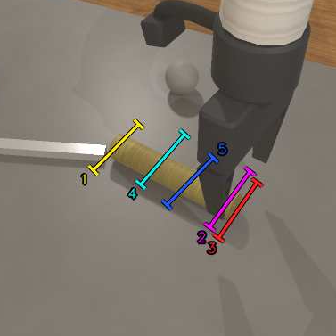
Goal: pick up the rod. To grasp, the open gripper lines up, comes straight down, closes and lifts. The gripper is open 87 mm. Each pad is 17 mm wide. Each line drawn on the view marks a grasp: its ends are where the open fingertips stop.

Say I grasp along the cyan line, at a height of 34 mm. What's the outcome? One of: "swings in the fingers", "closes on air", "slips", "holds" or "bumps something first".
closes on air
